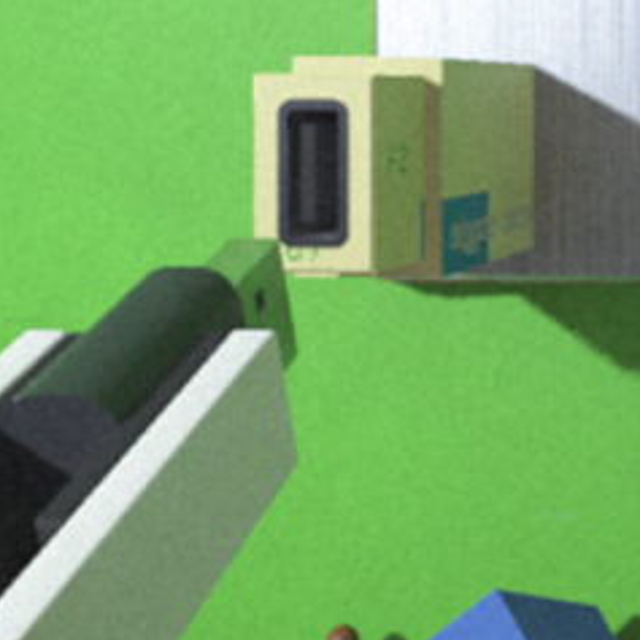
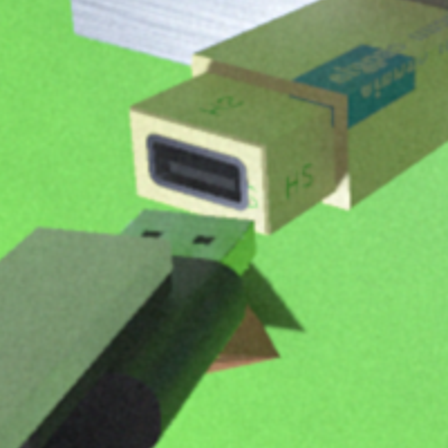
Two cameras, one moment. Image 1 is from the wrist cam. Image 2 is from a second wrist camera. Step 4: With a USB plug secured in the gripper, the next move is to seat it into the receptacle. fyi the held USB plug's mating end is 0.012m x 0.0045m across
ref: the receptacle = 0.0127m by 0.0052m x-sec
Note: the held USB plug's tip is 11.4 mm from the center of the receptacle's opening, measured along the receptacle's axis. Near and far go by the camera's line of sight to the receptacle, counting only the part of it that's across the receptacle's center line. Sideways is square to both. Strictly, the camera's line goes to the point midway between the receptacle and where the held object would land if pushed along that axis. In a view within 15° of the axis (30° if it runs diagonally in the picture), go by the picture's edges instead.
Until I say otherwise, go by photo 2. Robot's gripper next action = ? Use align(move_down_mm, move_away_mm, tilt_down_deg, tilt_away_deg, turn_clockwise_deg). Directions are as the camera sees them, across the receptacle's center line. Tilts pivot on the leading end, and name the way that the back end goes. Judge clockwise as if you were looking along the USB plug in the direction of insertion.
align(-6.0, 8.7, -10, 17, 0)
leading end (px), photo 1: (265, 297)
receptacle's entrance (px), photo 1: (313, 173)
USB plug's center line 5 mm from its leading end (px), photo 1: (241, 323)
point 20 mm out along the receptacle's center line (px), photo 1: (207, 186)
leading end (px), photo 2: (200, 231)
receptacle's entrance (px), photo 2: (197, 171)
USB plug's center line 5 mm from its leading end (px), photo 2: (181, 253)
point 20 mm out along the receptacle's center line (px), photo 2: (59, 247)
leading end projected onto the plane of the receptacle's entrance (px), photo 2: (270, 188)
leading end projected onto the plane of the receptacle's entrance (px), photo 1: (320, 281)
